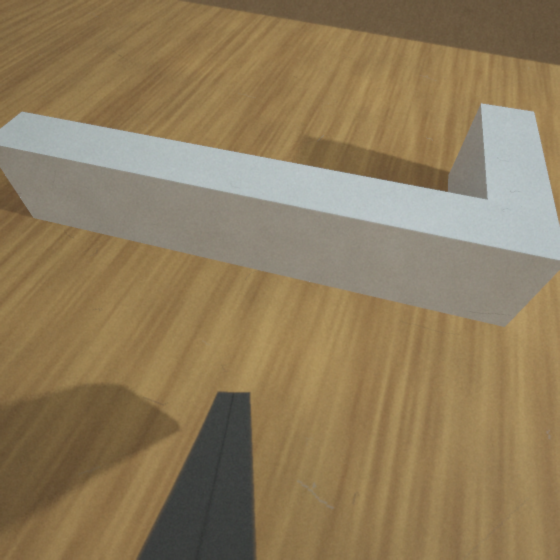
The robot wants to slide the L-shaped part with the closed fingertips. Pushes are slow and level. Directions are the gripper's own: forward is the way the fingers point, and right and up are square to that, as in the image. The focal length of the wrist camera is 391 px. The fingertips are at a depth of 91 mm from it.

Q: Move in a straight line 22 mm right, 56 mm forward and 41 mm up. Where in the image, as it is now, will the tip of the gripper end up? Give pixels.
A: [315, 206]

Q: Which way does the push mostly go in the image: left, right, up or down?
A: up

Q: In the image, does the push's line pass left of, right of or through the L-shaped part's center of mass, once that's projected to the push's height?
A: Through it

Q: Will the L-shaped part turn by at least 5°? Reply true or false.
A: false
